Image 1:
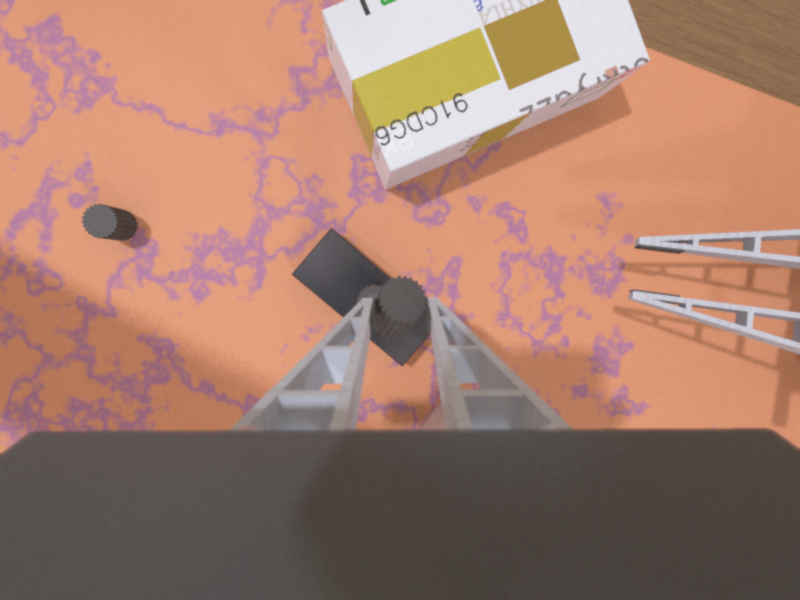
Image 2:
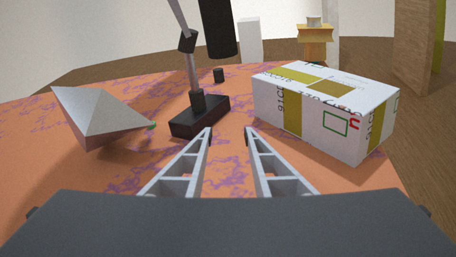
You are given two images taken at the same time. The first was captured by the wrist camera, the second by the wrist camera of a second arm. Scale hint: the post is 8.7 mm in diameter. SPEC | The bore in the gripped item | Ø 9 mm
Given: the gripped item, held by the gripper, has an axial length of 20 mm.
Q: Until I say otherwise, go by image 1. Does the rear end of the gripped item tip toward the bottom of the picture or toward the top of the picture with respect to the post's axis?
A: up

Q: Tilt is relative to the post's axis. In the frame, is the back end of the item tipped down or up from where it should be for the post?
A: up

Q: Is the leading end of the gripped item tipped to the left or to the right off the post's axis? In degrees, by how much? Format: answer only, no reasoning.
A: left, 8°

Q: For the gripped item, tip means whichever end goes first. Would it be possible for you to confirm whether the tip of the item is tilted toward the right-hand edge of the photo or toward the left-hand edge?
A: It is tilted toward the left-hand edge.

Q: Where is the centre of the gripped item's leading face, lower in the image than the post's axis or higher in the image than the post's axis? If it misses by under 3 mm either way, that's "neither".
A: neither
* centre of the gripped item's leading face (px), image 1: (391, 317)
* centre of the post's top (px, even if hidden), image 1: (377, 310)
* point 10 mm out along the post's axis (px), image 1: (378, 313)
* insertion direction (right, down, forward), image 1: [-0.08, -0.06, 0.99]
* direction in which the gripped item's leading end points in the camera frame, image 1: [-0.21, 0.32, 0.92]
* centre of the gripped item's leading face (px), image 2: (185, 50)
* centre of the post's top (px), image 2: (188, 52)
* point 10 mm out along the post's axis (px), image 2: (186, 42)
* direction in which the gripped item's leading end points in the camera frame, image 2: [-0.27, 0.80, 0.53]
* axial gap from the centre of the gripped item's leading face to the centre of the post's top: 3 mm
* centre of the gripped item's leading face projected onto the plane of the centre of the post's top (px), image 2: (186, 54)
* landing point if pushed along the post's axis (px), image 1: (390, 316)

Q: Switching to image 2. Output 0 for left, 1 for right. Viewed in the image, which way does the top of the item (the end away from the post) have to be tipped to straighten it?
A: 0

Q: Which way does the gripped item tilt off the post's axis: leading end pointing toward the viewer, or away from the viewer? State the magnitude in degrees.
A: away, 9°
